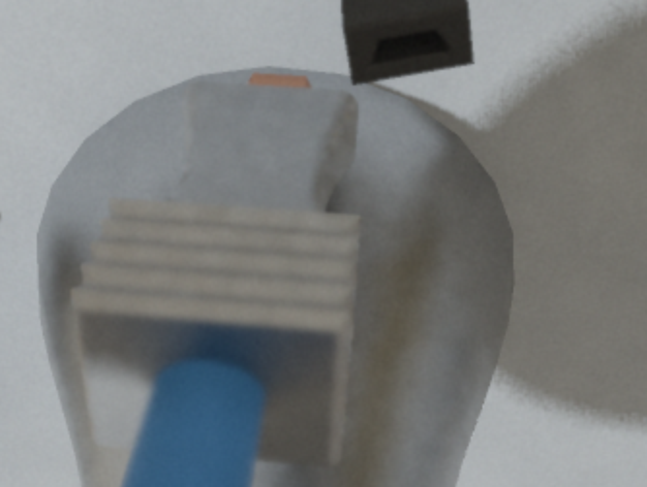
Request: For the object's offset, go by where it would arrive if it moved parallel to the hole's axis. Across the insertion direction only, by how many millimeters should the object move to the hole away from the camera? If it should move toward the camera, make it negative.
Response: -0.8 mm
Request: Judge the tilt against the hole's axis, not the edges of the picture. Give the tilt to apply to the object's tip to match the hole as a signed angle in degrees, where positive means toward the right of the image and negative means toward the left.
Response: -5.5°
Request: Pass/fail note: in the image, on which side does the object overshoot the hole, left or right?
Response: Left
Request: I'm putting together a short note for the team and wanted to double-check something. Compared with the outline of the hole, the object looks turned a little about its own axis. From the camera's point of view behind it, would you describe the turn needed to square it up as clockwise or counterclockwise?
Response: Counterclockwise
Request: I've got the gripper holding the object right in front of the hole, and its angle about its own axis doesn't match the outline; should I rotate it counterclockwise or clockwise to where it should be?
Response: Rotate it 12.0° counterclockwise.
